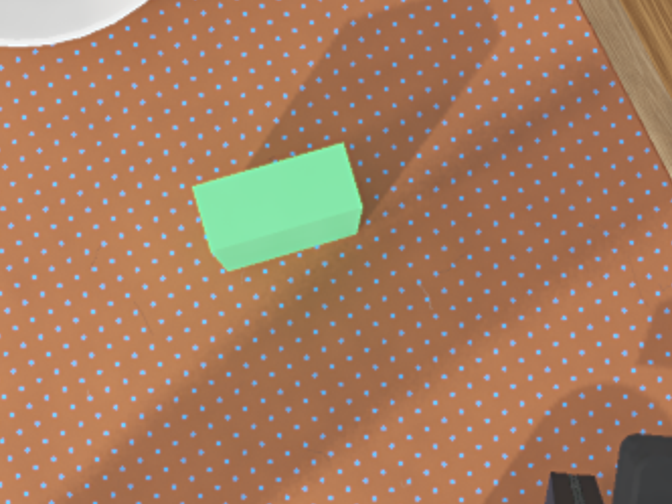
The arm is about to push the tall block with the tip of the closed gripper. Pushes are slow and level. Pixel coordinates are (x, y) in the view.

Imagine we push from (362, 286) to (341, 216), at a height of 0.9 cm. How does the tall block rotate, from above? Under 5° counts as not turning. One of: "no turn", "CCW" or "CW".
CCW
